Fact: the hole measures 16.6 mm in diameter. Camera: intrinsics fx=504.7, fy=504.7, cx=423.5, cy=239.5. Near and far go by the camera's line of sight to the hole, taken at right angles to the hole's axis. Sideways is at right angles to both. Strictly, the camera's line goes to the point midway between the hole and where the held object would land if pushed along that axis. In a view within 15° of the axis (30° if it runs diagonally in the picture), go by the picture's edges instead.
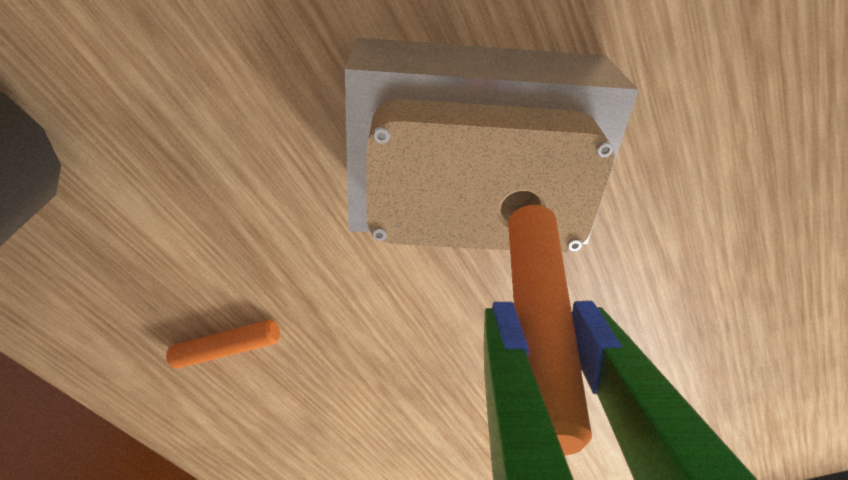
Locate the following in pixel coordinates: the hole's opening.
(521, 210)

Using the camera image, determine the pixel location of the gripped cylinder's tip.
(531, 218)

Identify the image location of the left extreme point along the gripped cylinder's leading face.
(514, 222)

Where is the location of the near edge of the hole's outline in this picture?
(516, 193)

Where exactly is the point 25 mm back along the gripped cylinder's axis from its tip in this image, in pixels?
(538, 274)

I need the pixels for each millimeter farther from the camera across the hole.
2.0

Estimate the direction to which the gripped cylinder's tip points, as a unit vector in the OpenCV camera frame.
[0.07, -0.71, 0.70]

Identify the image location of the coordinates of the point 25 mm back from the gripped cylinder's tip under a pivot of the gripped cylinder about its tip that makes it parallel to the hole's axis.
(546, 265)

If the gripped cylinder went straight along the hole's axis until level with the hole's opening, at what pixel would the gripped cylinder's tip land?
(518, 177)

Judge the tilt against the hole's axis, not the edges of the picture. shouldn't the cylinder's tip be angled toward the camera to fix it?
no

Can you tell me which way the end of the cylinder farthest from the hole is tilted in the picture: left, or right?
Left

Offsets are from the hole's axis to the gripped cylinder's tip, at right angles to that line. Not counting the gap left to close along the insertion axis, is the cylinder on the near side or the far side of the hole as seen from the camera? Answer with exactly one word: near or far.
near

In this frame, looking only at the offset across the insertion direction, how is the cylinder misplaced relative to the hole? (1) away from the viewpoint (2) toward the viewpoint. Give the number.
2
